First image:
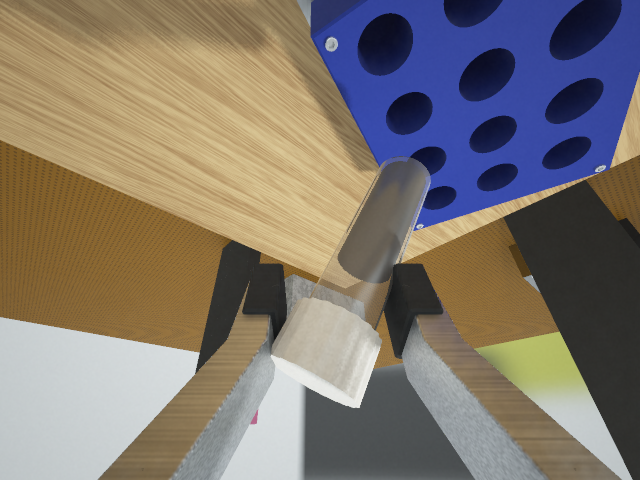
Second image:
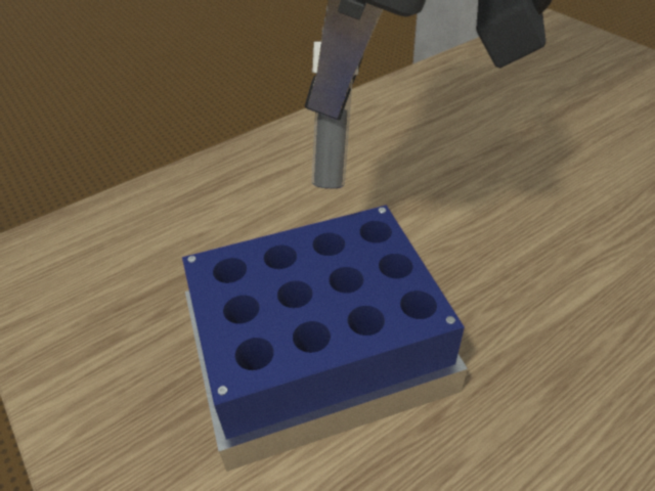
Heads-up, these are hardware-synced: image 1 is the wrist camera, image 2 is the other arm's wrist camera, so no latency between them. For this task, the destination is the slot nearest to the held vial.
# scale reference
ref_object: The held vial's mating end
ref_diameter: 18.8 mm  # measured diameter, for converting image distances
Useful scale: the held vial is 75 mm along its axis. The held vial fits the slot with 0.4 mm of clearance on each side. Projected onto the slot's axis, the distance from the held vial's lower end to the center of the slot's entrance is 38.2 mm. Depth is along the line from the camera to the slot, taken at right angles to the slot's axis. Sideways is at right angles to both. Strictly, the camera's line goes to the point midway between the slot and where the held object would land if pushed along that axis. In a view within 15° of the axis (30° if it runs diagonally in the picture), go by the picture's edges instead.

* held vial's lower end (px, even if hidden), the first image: (404, 177)
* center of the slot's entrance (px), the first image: (408, 114)
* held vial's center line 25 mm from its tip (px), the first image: (381, 225)
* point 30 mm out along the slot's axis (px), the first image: (423, 159)
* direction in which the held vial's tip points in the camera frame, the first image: [0.44, -0.74, 0.51]
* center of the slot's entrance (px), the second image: (328, 244)
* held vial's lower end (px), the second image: (328, 185)
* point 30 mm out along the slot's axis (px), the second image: (327, 206)
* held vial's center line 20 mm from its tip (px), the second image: (330, 149)
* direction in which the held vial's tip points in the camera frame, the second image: [-0.06, 0.94, 0.34]
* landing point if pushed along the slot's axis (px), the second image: (330, 233)
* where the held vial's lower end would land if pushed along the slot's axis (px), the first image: (388, 117)
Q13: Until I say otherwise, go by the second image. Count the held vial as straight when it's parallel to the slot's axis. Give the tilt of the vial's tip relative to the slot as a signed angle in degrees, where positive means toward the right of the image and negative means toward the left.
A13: -5.8°
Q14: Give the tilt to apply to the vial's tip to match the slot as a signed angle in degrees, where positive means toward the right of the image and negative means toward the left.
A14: +5.8°
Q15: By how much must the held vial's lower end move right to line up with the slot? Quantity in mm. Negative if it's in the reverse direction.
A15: -0.9
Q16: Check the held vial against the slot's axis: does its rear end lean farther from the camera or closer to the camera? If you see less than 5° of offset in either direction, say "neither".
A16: farther
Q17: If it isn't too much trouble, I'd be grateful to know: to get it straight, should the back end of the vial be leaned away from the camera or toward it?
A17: Toward
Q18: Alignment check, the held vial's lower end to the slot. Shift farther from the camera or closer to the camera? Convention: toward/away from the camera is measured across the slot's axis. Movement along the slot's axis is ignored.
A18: closer
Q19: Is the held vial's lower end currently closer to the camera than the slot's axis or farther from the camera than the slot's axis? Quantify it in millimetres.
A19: 8.7 mm farther
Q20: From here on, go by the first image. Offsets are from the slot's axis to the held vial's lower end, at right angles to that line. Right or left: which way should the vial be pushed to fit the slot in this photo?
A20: It should be pushed to the right.
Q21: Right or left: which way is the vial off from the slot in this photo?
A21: It's off to the left.
